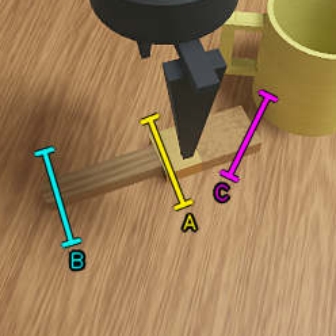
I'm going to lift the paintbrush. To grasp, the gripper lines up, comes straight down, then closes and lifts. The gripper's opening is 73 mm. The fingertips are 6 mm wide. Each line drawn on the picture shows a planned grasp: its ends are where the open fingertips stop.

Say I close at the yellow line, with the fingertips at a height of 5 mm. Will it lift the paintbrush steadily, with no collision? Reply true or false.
true
